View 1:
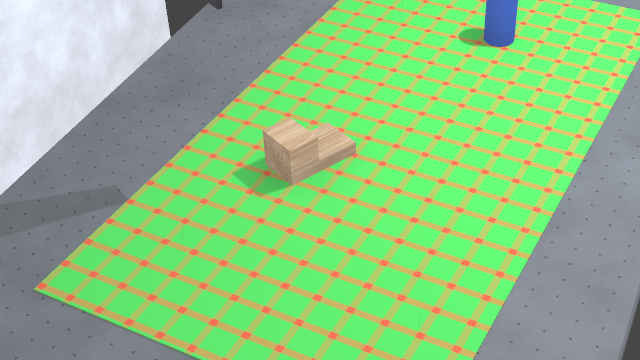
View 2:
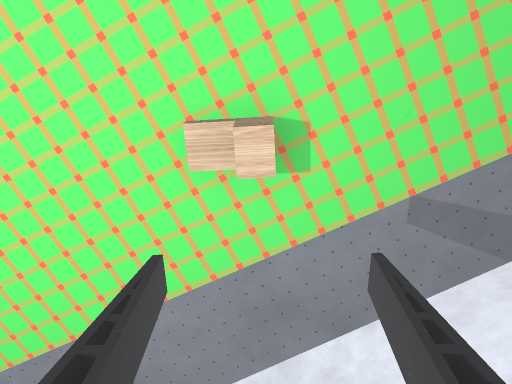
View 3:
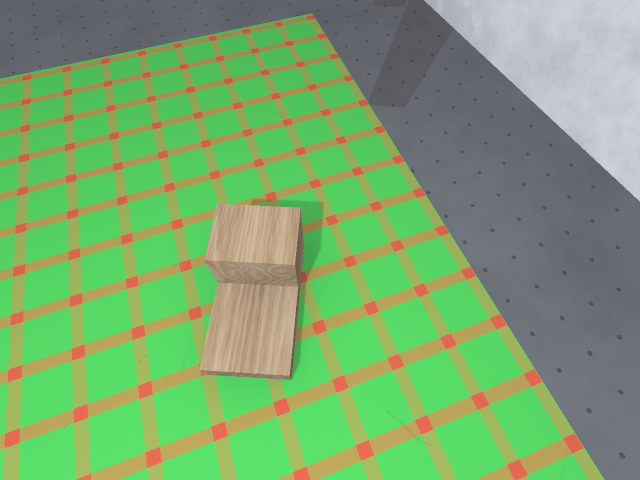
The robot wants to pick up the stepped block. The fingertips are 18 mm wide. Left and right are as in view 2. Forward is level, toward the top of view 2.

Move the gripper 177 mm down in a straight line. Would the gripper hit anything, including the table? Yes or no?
Yes
